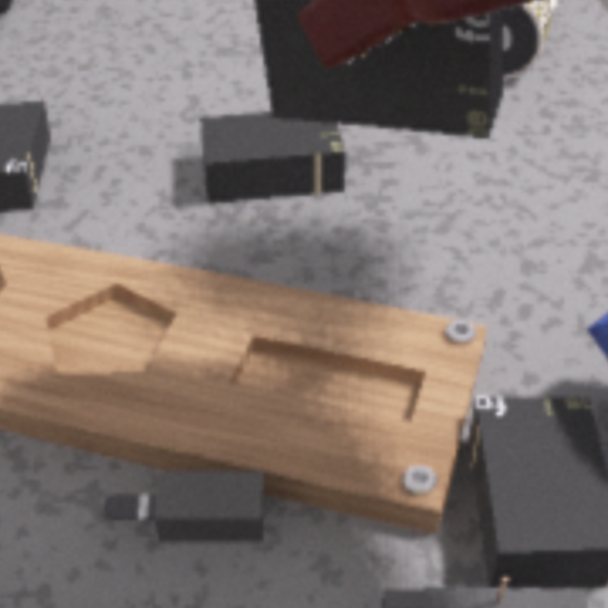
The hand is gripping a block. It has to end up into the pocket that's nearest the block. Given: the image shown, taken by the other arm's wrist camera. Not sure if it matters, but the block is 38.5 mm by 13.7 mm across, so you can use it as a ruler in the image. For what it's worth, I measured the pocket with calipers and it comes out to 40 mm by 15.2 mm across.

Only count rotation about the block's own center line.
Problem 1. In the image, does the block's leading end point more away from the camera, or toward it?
away
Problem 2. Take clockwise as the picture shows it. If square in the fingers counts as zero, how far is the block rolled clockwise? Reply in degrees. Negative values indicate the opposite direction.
-20
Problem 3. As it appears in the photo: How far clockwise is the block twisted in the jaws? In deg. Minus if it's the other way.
-20
